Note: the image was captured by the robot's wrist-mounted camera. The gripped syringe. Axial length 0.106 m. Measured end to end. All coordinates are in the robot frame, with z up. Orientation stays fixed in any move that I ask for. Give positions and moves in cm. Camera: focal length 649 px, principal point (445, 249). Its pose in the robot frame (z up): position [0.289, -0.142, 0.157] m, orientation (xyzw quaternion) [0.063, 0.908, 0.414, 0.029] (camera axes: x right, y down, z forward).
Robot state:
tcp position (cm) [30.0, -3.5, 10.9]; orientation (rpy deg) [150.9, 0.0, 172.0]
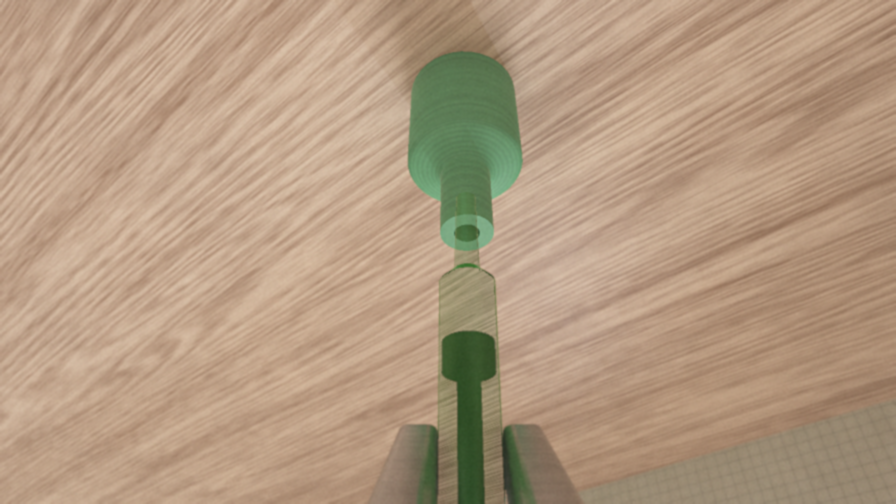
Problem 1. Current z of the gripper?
10.9 cm
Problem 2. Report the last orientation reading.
[150.9, 0.0, 172.0]
